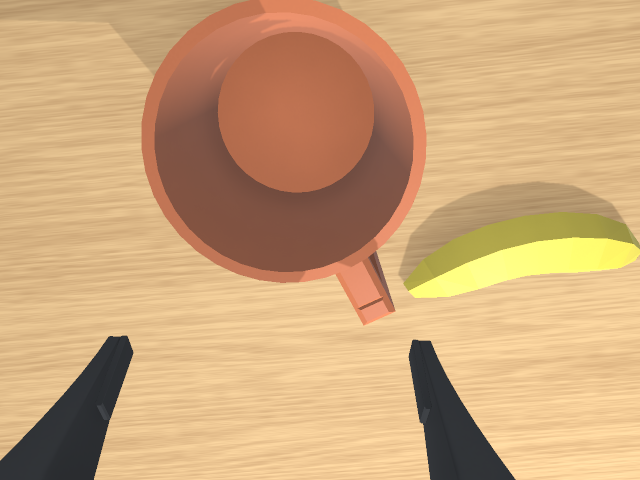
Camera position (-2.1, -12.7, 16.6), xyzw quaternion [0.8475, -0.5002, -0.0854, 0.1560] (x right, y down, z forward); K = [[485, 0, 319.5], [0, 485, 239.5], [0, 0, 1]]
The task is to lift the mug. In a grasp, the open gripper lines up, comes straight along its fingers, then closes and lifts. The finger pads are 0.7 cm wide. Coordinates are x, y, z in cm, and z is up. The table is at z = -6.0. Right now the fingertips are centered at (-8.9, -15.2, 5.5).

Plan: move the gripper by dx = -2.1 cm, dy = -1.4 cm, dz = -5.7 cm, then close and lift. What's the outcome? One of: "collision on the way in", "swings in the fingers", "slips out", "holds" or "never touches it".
never touches it
